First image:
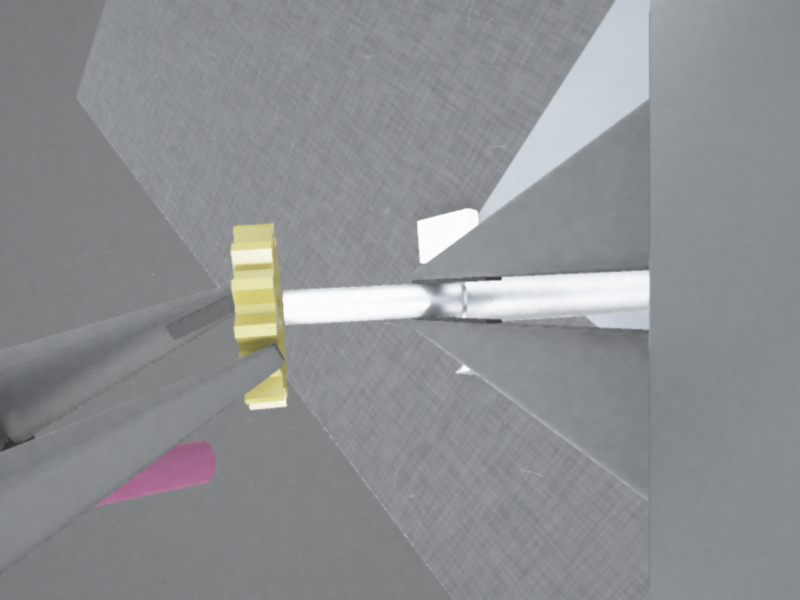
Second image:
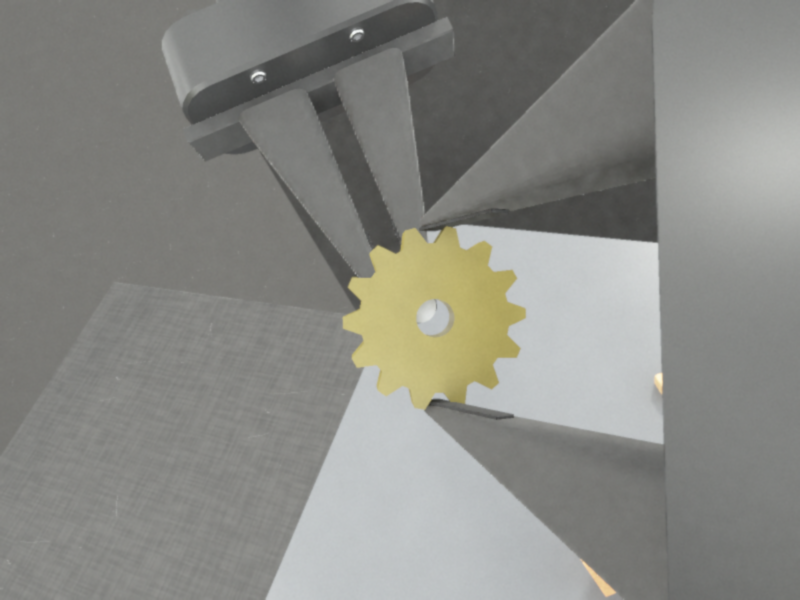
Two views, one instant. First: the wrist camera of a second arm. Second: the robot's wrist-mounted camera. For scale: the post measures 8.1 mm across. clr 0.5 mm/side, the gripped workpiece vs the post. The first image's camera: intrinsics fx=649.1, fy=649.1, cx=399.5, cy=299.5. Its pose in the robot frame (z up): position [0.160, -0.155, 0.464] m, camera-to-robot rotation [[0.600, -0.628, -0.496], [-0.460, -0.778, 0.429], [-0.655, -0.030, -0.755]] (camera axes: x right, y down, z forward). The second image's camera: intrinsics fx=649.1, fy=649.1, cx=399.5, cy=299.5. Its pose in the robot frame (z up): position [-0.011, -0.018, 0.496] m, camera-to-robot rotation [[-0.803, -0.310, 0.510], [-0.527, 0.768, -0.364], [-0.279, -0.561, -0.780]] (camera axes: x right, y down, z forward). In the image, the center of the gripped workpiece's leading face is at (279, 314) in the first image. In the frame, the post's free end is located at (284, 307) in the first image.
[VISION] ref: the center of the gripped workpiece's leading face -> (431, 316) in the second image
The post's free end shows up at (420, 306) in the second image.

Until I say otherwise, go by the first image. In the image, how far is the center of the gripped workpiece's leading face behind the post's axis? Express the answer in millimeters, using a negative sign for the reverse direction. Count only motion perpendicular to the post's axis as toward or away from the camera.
3.4

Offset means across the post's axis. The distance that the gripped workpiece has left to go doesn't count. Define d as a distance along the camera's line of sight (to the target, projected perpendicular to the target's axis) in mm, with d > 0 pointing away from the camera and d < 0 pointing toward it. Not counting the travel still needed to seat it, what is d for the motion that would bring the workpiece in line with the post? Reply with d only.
-3.4

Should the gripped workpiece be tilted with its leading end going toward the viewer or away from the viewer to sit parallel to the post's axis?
away

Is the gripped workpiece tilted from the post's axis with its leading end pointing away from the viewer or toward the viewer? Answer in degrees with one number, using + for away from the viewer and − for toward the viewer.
-2

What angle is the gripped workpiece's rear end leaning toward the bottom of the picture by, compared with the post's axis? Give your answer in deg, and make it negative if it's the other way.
1

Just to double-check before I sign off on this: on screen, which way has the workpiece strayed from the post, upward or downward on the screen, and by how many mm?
Downward, 1.4 mm

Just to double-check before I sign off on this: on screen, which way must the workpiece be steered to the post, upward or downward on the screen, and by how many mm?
Upward, 1.4 mm
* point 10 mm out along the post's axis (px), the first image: (240, 310)
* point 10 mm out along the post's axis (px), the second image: (422, 306)
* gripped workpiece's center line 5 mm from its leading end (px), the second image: (433, 317)
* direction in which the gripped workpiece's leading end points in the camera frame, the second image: [-0.07, -0.01, 1.00]
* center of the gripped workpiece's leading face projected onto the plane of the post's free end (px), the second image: (430, 316)
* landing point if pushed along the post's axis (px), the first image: (284, 313)

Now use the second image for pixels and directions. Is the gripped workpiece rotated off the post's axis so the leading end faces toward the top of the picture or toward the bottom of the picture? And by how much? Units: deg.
up, 1°
